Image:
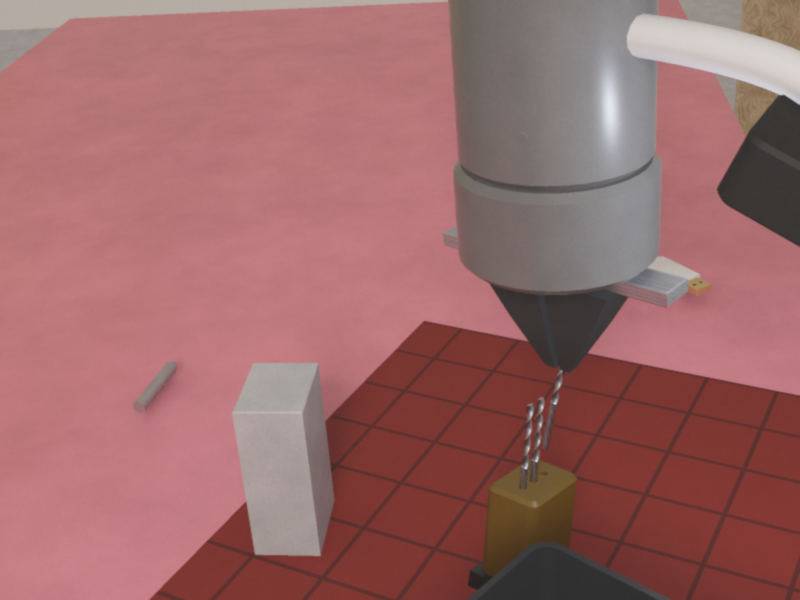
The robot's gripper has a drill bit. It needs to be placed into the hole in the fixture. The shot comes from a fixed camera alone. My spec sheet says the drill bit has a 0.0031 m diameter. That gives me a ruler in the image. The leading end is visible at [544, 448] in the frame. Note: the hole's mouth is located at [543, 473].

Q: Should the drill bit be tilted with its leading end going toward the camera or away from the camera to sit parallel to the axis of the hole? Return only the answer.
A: toward
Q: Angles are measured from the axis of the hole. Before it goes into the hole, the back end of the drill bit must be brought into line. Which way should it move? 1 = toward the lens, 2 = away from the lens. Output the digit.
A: 2
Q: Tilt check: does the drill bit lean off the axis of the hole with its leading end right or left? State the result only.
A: left
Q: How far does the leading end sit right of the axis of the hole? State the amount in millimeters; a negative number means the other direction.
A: -0.5
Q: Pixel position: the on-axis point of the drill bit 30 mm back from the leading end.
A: [557, 384]
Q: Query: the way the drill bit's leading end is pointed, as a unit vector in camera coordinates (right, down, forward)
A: [-0.12, 0.90, 0.41]
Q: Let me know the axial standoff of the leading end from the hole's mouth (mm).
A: 12.2 mm
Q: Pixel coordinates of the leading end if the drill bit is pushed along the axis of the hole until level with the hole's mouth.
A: [542, 474]
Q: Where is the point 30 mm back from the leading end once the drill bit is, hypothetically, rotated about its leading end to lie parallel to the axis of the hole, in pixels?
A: [551, 382]
